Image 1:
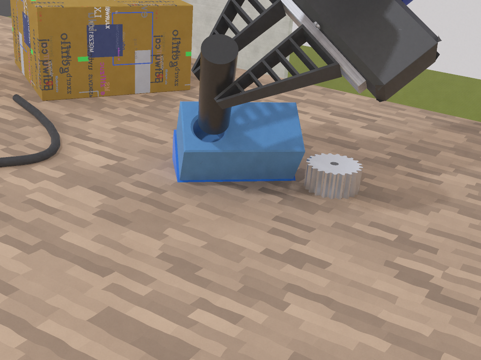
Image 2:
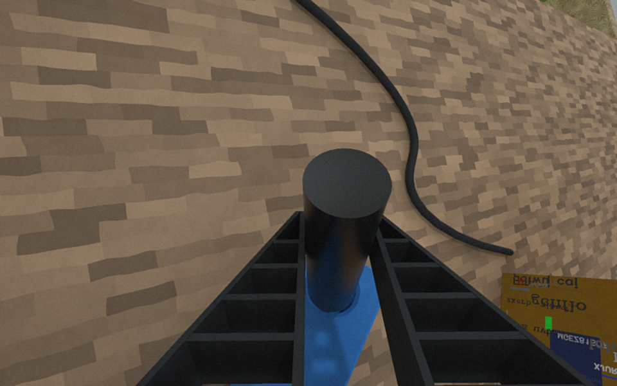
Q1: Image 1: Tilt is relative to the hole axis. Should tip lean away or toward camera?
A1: toward

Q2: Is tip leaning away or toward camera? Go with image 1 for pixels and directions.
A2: away

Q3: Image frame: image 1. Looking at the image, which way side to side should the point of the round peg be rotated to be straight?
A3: Left

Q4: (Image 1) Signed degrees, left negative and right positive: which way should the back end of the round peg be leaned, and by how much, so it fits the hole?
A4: +4°

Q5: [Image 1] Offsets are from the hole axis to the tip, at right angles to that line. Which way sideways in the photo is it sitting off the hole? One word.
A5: right

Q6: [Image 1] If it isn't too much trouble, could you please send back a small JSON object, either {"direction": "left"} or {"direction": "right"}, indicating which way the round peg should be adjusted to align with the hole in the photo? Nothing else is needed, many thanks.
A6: {"direction": "left"}

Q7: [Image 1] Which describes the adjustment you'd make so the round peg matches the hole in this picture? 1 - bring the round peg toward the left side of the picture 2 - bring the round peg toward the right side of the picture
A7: 1
